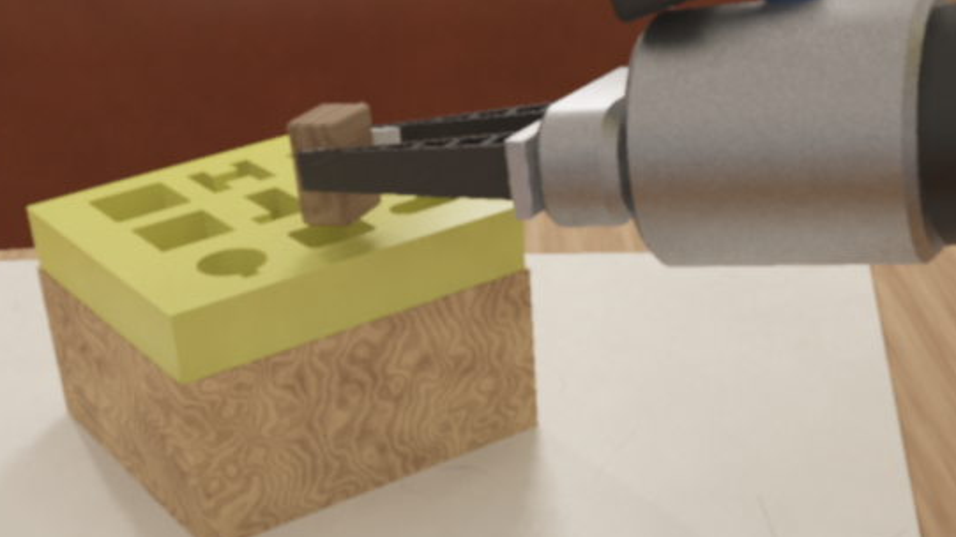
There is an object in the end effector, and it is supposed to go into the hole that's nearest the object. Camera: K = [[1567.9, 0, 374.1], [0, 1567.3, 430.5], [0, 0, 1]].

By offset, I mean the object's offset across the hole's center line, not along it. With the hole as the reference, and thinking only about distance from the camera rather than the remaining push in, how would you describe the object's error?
Closer to the camera than the target
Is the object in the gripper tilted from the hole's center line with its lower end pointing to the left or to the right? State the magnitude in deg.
2 degrees right
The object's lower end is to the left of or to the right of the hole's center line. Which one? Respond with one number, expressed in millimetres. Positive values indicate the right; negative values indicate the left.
4.4
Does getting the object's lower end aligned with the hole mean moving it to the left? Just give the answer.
yes
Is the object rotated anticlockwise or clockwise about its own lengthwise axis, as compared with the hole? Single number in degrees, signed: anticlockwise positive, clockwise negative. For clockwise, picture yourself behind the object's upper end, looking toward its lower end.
32
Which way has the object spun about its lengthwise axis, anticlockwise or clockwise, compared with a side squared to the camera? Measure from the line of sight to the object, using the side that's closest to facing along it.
clockwise
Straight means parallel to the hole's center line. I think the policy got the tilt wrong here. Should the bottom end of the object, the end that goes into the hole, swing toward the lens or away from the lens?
away
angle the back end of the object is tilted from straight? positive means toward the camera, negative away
-4°
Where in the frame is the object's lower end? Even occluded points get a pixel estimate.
(342, 214)
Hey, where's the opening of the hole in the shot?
(331, 231)
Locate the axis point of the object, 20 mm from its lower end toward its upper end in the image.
(334, 157)
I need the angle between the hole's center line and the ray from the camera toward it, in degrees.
69
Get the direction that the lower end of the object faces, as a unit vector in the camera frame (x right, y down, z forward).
[0.13, 0.90, 0.42]
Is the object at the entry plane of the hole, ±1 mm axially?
no
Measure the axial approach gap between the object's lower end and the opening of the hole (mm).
7.3
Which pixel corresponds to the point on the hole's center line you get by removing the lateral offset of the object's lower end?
(329, 211)
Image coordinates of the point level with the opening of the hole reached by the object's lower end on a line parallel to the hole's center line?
(345, 234)
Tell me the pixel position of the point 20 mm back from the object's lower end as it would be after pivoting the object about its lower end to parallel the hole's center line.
(336, 158)
